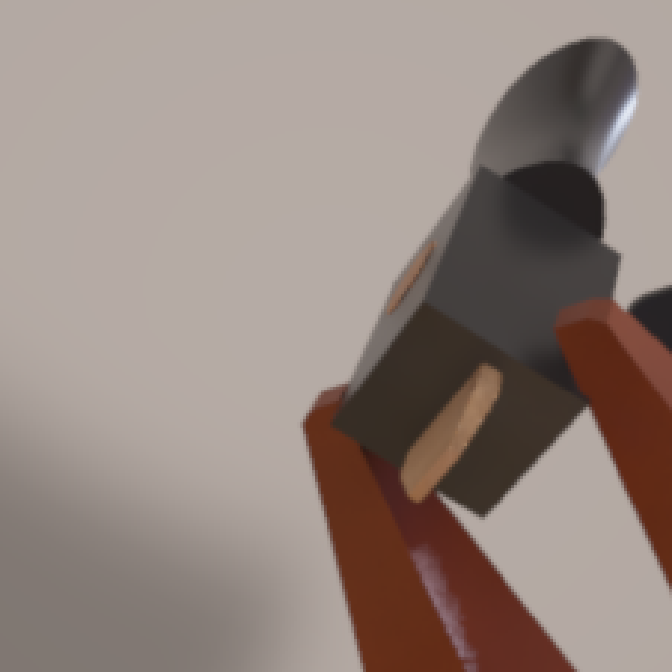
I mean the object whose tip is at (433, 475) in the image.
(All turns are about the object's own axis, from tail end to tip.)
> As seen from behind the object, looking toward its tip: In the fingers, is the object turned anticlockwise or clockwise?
Clockwise
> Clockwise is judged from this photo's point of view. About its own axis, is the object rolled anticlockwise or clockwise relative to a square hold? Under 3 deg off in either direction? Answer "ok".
Anticlockwise
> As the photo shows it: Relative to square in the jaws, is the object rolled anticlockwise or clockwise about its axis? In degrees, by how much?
Anticlockwise, 29.9 deg
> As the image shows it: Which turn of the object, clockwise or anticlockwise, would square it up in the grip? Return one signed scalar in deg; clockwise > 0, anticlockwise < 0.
+29.9
